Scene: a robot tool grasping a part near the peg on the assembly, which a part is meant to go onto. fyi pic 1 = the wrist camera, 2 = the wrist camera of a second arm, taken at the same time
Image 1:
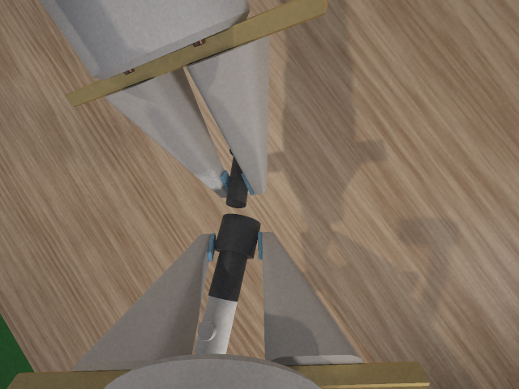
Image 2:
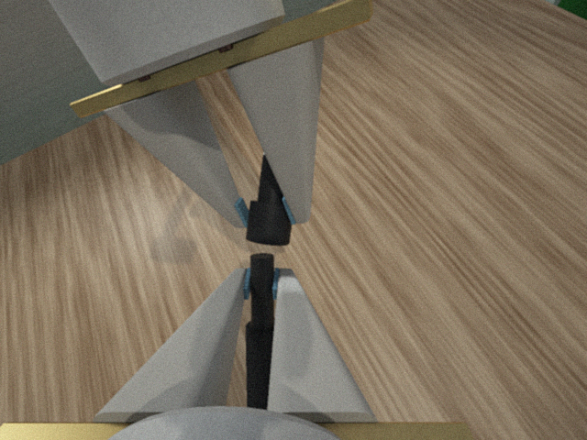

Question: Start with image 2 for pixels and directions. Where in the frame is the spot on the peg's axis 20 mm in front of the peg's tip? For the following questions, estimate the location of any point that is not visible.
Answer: (261, 213)

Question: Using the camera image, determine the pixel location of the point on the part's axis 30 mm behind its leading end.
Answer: (275, 183)

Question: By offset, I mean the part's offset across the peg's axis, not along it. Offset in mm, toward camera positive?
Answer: -12 mm

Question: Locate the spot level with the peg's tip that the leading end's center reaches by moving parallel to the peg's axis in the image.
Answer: (267, 250)

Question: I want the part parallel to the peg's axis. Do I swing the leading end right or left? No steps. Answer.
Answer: Right

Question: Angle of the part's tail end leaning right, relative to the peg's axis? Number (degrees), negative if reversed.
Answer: 8

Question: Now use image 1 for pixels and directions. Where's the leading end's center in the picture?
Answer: (242, 220)

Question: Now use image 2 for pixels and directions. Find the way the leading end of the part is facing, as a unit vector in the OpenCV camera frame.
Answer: [-0.14, 0.99, 0.08]

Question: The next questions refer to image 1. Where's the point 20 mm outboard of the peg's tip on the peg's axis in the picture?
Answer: (231, 239)

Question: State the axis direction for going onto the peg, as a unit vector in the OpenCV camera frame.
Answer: [0.09, -0.90, 0.43]

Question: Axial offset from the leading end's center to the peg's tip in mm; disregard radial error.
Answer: 5 mm

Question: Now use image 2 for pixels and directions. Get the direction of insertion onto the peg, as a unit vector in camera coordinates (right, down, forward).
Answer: [0.00, 0.99, 0.10]

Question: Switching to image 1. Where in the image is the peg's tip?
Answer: (236, 204)

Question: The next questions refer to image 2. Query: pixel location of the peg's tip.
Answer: (262, 255)

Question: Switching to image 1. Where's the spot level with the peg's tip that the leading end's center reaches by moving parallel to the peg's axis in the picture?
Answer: (242, 212)

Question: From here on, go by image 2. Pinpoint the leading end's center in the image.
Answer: (267, 241)

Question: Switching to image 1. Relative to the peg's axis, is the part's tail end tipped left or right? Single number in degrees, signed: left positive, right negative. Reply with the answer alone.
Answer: 6

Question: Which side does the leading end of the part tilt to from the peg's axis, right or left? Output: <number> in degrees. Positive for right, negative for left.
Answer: 6
